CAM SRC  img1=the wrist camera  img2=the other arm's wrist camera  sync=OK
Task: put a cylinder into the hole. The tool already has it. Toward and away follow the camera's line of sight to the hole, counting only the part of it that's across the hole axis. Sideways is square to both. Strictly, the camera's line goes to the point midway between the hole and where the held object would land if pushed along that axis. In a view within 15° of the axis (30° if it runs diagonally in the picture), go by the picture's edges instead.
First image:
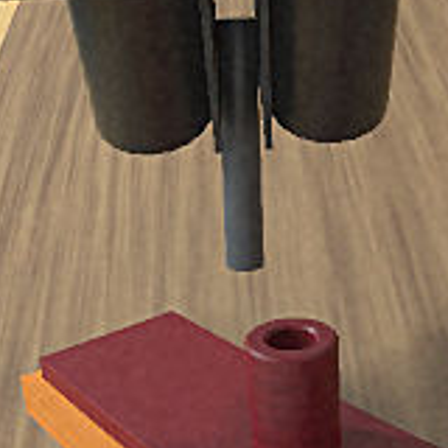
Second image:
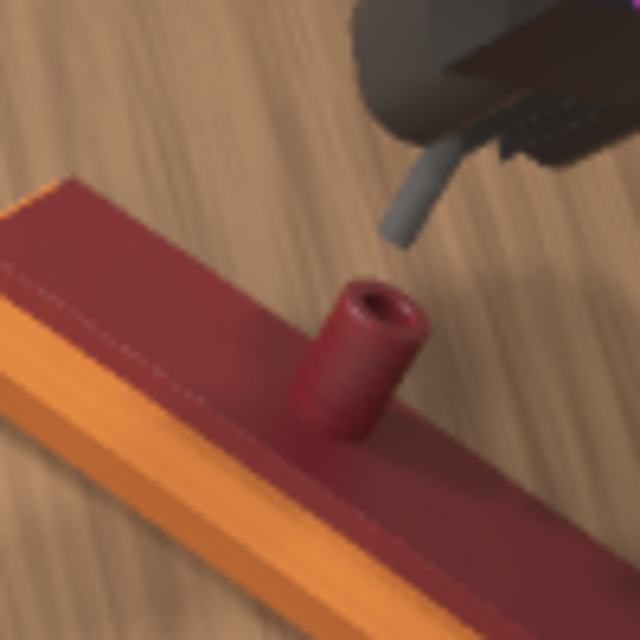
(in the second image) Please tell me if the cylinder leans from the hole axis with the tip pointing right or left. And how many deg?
Left, 1°

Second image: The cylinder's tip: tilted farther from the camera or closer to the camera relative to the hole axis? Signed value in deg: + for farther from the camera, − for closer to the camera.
-2

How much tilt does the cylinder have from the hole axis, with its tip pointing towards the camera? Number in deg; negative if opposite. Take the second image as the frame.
2

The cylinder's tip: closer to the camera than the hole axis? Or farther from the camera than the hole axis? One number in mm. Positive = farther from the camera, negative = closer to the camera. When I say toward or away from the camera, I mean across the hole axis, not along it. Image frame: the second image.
-3.4

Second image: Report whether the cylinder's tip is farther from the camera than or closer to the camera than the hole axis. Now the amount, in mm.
Closer, 3.4 mm
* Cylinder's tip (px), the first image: (245, 264)
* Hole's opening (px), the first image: (291, 337)
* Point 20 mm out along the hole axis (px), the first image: (282, 183)
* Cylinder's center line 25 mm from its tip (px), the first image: (237, 54)
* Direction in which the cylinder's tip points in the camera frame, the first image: [0.02, 0.99, 0.16]
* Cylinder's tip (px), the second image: (394, 236)
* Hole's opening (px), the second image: (388, 308)
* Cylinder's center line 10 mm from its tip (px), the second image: (435, 166)
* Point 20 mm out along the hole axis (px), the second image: (466, 173)
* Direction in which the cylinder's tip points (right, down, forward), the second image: [-0.37, 0.70, 0.61]
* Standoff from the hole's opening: 10.2 mm
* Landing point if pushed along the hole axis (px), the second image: (355, 304)
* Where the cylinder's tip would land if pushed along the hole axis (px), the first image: (250, 340)

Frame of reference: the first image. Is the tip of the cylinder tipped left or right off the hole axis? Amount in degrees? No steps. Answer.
Left, 2°
